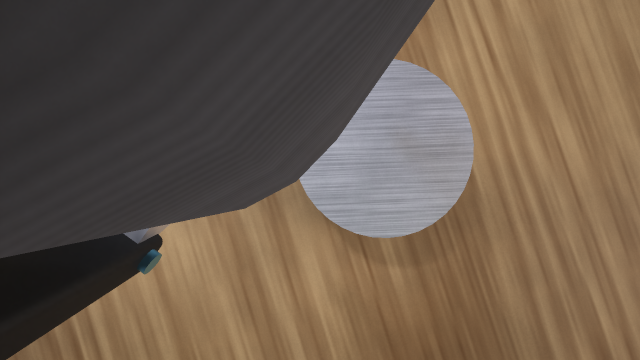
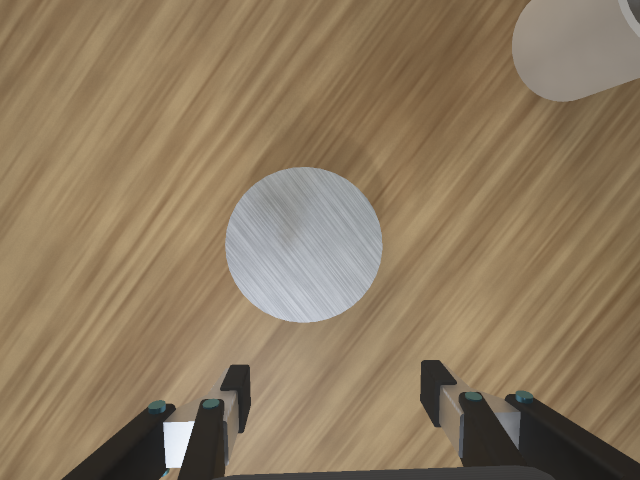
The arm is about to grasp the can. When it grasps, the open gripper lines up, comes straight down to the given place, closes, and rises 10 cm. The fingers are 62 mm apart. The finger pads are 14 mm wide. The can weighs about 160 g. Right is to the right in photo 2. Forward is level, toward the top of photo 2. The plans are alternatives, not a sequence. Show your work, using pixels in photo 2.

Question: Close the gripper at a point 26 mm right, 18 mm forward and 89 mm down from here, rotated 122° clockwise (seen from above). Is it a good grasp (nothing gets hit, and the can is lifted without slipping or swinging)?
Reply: Open fingertips: [339, 321] and [394, 235]
Their height above the table: 17 mm
Way in: clear.
The fingers overlap it by 18 mm from their tips.
They meet a corner or a slope.
That's too steep for friction to hold.
Answer: No

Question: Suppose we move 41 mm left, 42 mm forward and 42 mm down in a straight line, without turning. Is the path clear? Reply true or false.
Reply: Path of the gripper's tip: [336, 383] to [240, 251]
Height above the table: 106 mm to 64 mm
Nothing is in the way.
Answer: true

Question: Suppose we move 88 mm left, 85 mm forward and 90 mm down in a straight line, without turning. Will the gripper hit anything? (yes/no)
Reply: Path of the gripper's tip: [336, 383] to [170, 164]
Height above the table: 106 mm to 15 mm
After 119 mm, a finger hits the can at [255, 211].
Answer: yes
